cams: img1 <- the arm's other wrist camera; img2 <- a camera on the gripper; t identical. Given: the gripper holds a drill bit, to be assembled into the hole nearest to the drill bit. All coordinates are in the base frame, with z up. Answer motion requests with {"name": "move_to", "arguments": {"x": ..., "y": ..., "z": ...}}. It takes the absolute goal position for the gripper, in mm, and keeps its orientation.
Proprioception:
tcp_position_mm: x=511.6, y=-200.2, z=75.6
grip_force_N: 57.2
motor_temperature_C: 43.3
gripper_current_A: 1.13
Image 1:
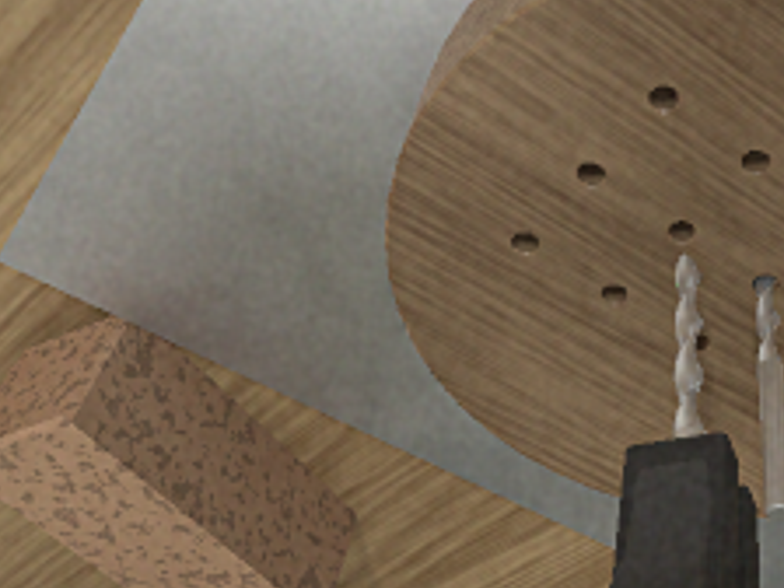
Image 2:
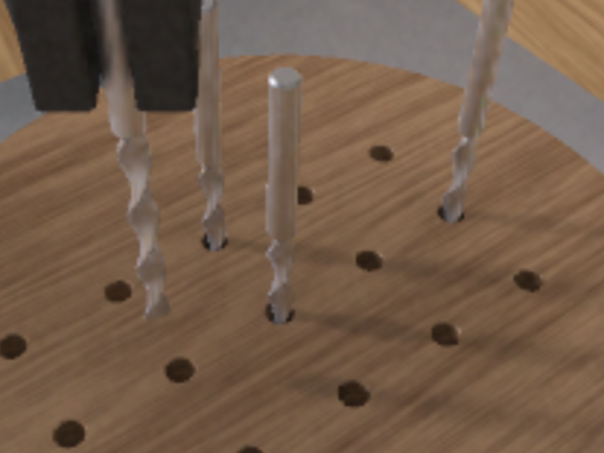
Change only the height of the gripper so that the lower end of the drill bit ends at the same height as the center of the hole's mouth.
{"name": "move_to", "arguments": {"x": 511.6, "y": -200.2, "z": 65.3}}
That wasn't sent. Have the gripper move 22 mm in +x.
{"name": "move_to", "arguments": {"x": 533.6, "y": -200.2, "z": 75.6}}
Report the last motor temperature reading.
43.3 C
